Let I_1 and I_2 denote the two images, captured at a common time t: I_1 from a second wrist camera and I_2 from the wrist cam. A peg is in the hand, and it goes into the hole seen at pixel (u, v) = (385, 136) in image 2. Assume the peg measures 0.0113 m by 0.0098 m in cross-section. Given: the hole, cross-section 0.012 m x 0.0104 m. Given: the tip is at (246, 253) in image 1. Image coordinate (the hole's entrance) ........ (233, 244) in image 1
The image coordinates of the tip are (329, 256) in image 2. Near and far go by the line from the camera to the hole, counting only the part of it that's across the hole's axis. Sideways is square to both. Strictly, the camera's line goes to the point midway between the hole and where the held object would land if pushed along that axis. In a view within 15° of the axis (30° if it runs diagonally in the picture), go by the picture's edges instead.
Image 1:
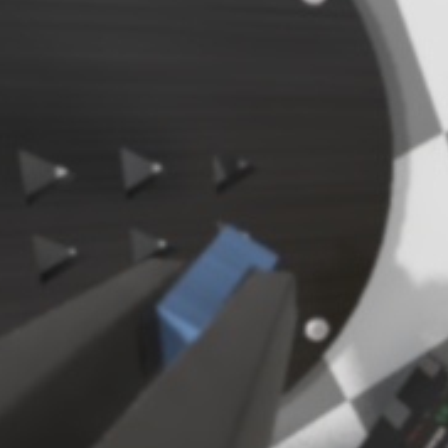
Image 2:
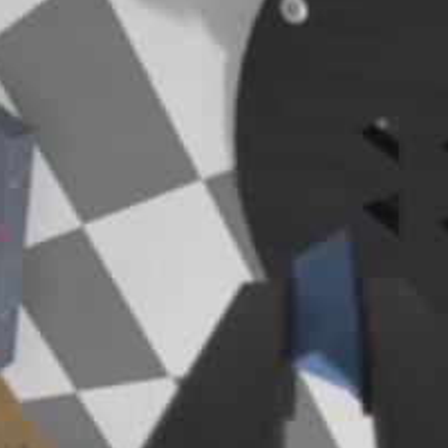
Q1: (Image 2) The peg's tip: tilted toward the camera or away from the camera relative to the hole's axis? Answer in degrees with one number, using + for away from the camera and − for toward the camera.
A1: 28
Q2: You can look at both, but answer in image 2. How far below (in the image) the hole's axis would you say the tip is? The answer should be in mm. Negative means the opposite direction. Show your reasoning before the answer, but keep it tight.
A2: Tip at (329, 256), hole at (385, 136)
Gap along the axis ≈ 37.9 mm
Pushed straight in, it lands at (416, 184)
Its miss has a component of 56.9 px down in the image
Scale that way ≈ 4.56 px/mm
Offset = 56.9 / 4.56 = 12.5 mm
Final answer: 12.5
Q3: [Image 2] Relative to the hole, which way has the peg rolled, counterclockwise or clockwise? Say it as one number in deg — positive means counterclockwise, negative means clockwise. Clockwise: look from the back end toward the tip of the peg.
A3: 0
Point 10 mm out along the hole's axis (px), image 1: (245, 256)
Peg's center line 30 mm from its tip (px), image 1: (197, 318)
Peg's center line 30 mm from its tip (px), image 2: (334, 336)
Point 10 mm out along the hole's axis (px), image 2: (363, 150)
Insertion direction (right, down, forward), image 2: [0.45, -0.48, 0.75]
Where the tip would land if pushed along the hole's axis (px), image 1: (199, 206)
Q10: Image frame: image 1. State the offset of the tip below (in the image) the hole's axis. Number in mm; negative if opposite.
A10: -10.6
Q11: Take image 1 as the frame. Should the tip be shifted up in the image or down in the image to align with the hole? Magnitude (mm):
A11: Down, 10.6 mm
